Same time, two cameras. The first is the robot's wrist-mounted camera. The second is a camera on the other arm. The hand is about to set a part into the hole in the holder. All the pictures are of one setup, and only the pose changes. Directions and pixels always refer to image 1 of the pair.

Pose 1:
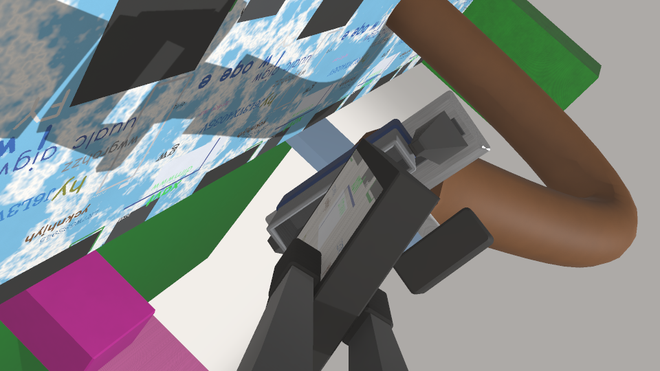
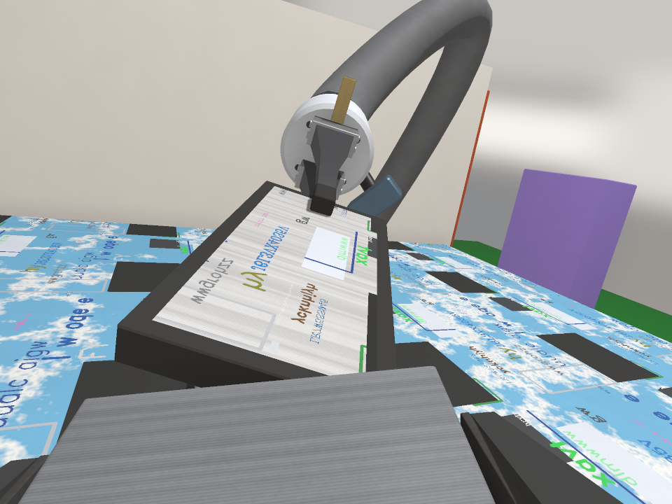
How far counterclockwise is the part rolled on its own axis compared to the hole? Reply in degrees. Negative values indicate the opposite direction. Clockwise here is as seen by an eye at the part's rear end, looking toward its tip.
20
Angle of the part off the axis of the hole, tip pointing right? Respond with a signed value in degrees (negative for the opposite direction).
-4
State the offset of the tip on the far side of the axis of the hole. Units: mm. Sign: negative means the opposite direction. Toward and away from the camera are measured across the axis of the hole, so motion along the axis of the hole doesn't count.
2.7
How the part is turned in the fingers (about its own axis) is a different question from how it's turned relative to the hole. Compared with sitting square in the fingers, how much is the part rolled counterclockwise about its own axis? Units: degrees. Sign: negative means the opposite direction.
0
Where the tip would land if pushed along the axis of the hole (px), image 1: (332, 203)
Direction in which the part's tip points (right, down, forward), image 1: [-0.01, -0.13, 0.99]

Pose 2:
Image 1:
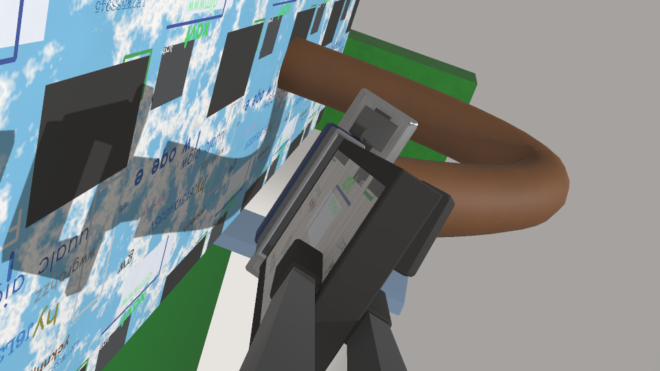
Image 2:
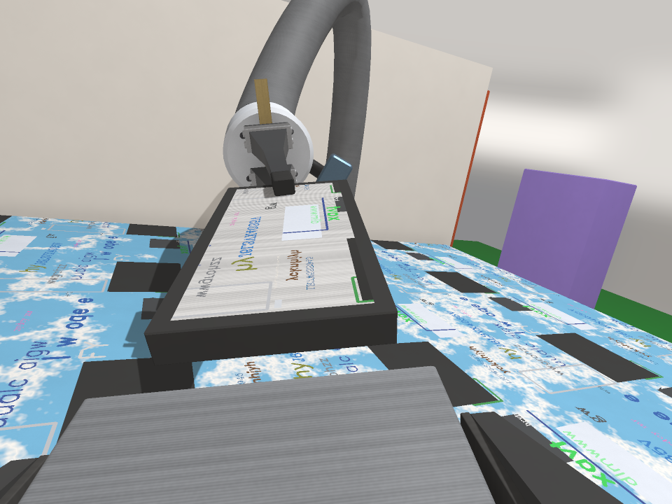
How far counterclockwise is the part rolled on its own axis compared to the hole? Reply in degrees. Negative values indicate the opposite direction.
0
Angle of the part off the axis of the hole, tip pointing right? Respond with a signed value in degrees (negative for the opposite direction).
0
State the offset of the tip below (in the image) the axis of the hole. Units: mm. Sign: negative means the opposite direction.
0.0
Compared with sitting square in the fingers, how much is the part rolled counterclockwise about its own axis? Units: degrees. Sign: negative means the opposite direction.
0
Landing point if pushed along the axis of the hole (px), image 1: (309, 201)
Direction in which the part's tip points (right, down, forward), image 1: [-0.08, -0.13, 0.99]

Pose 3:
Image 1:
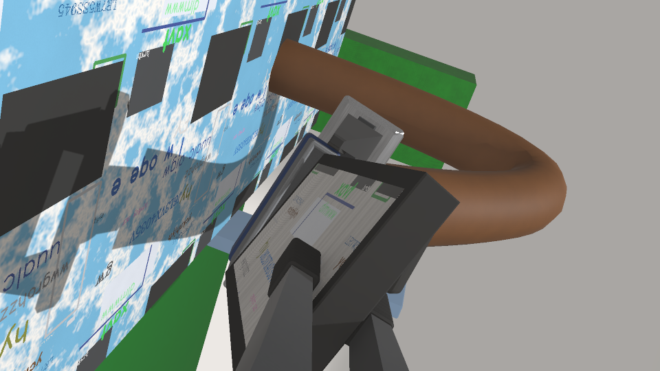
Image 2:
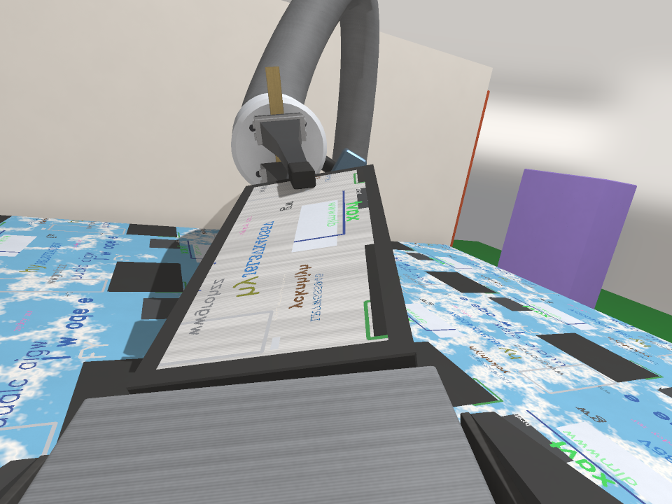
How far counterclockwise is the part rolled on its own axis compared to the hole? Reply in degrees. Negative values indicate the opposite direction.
-8
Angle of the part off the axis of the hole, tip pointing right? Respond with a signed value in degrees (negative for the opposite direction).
-6
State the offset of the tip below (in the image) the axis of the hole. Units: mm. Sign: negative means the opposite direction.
-0.2
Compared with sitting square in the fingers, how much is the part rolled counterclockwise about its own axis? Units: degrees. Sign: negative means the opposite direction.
-7
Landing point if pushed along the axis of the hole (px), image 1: (284, 217)
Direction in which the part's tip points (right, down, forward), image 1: [-0.18, -0.08, 0.98]

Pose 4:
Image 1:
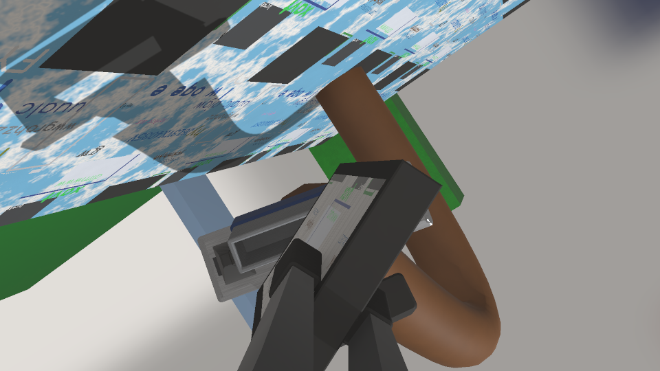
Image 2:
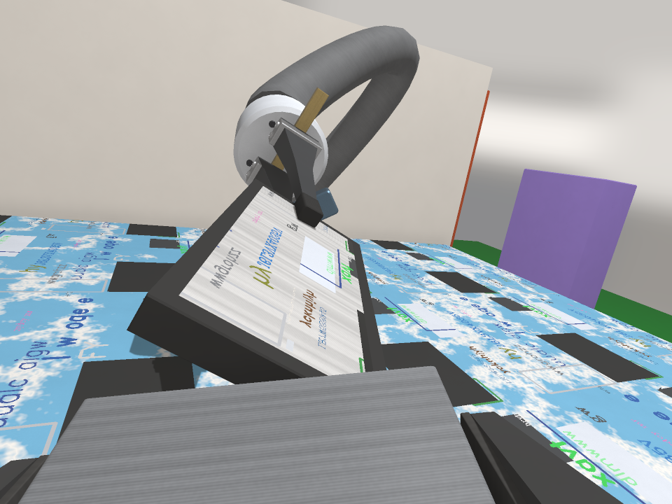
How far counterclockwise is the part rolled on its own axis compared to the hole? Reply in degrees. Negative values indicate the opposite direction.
37
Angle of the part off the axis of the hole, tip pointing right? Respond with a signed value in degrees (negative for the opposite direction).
-1
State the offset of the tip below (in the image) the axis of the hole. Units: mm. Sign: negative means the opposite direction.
0.2
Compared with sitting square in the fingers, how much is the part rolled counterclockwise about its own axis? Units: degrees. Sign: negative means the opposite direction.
0
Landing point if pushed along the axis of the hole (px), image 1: (308, 230)
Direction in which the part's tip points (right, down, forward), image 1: [-0.09, -0.03, 1.00]

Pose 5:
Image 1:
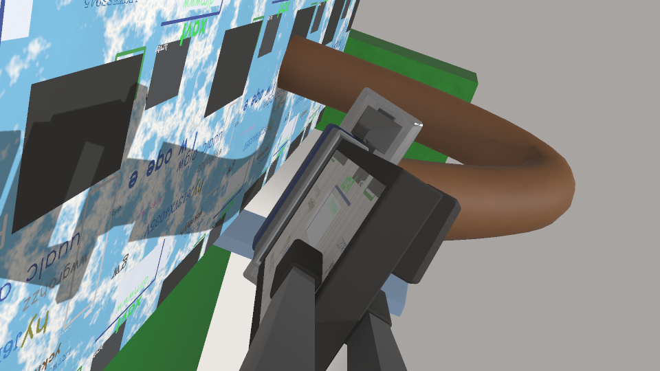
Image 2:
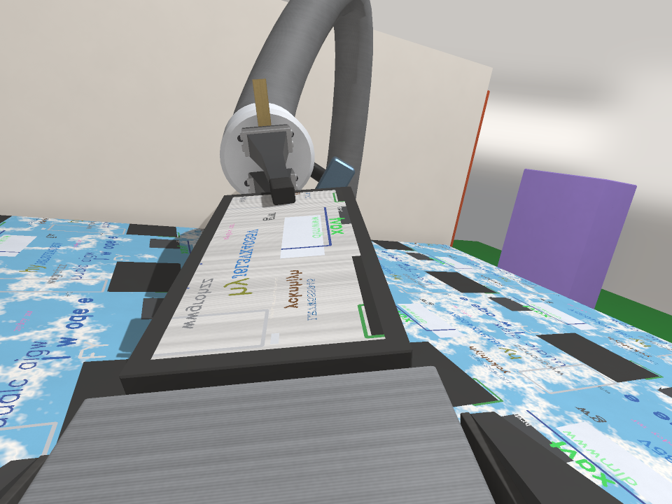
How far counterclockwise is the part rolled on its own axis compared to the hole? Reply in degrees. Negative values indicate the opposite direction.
0
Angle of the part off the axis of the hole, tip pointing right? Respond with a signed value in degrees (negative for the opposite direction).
0
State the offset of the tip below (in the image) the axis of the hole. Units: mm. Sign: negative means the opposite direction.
0.0
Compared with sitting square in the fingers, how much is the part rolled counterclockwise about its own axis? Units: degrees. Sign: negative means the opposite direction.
0
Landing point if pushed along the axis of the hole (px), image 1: (310, 206)
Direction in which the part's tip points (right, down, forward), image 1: [-0.08, -0.13, 0.99]
